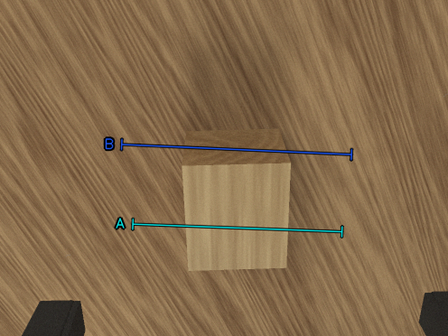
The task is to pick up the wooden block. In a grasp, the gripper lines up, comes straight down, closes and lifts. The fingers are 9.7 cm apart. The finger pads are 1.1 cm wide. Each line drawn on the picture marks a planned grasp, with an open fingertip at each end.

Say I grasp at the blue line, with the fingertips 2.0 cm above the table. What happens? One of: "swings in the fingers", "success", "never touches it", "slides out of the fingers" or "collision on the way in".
success
